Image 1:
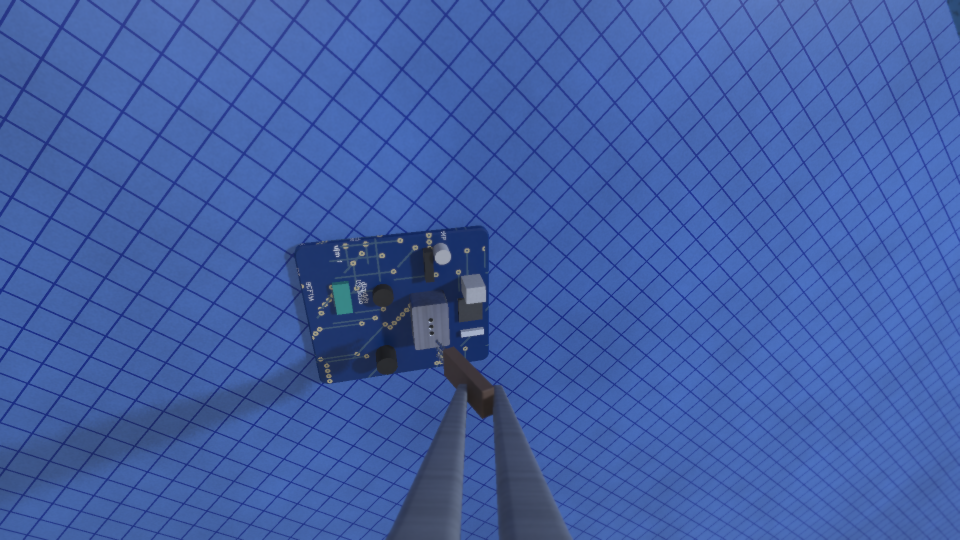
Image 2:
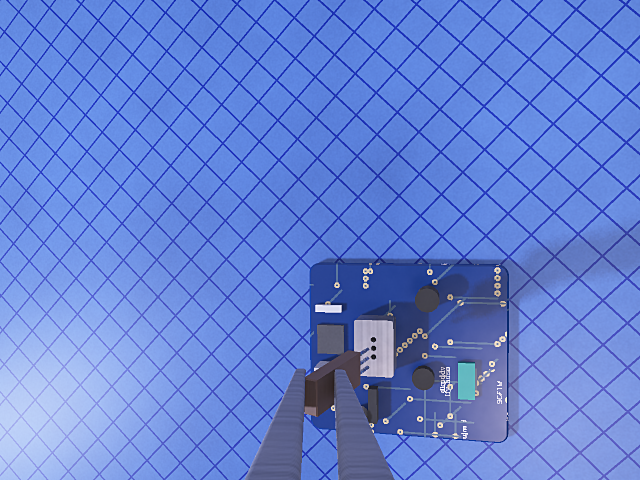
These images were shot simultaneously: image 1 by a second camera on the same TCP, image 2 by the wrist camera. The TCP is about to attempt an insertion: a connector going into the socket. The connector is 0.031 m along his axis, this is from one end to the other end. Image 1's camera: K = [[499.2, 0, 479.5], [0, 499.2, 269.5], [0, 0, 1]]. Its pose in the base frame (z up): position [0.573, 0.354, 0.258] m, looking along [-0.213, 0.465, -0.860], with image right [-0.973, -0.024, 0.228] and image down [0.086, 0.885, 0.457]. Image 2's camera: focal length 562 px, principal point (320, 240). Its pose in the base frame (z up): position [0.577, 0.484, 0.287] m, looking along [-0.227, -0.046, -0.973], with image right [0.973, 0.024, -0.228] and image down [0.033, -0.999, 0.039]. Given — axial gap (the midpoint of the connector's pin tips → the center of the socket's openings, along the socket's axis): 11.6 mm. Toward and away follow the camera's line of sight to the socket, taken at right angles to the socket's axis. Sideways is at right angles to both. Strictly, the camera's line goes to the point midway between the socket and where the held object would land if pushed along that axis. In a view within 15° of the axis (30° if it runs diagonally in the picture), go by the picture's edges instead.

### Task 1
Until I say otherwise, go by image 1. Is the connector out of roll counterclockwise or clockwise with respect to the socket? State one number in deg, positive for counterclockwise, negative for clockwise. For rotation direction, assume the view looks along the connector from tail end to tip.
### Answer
-2

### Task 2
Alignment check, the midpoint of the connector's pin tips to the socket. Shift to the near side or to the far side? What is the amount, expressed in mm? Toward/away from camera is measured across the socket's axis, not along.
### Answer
0.0 mm

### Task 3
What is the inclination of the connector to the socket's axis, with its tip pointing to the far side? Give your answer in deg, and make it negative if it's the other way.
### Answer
+2

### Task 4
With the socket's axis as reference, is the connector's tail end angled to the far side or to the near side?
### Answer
near side

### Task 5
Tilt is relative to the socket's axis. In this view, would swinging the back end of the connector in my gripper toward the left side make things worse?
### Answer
No

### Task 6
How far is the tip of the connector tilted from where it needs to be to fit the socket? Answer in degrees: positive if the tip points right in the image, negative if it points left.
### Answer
-17°

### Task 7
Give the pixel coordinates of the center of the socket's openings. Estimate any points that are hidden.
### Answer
(431, 327)

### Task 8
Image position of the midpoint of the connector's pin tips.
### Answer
(437, 348)

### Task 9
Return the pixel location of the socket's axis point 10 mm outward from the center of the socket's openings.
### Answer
(436, 345)

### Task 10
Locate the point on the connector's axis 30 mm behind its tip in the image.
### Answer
(487, 402)

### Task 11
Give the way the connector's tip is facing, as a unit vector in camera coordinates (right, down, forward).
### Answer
[-0.50, -0.34, 0.80]

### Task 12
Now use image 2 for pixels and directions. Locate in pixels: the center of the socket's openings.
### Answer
(373, 348)

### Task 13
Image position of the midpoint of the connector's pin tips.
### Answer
(367, 358)

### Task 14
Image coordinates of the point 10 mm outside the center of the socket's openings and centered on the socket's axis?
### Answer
(368, 356)

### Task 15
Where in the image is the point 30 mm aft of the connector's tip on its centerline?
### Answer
(311, 396)

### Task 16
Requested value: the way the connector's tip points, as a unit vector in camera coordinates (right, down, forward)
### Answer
[0.50, -0.11, 0.86]

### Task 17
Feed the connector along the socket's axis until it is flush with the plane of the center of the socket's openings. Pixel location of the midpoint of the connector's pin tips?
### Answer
(373, 348)

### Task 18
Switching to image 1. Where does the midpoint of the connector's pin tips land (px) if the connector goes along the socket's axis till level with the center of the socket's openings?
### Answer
(431, 326)

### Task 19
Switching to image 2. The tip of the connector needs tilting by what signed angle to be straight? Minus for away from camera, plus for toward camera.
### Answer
-12°

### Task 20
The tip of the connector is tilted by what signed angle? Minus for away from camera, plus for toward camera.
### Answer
+12°
